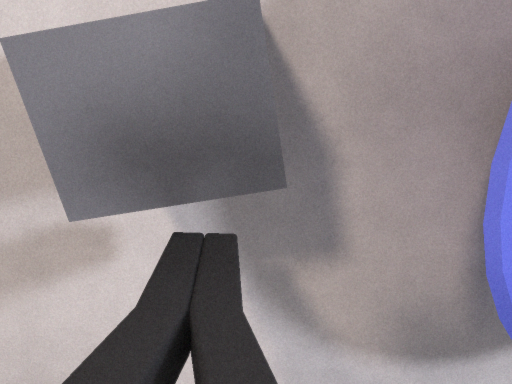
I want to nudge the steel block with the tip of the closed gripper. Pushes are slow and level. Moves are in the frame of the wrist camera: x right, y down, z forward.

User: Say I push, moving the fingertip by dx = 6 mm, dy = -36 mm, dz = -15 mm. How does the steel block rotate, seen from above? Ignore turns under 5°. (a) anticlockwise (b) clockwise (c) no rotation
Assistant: a

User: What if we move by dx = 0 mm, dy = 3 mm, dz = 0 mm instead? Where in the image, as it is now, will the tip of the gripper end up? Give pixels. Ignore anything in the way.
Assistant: (204, 267)

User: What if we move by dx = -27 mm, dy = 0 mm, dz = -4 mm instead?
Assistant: (92, 257)
